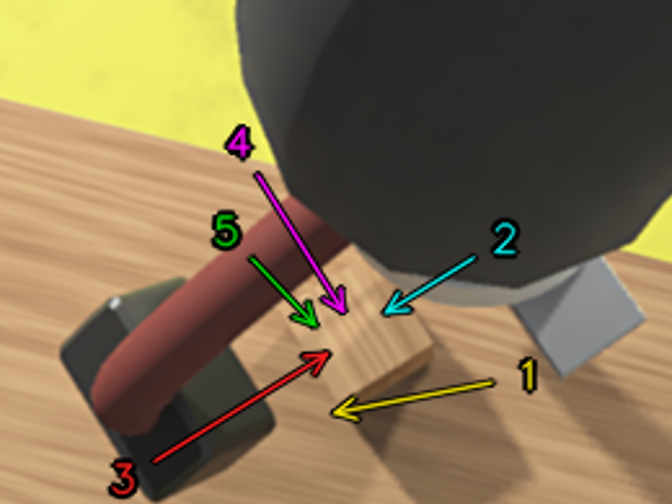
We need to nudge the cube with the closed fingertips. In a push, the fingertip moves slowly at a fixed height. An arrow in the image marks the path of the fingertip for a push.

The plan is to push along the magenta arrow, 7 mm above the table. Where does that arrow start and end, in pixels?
From (257, 175) to (342, 311)

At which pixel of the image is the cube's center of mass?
(358, 334)

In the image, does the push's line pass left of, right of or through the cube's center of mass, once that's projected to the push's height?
Through it

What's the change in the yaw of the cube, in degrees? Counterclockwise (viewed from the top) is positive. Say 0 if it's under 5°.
0
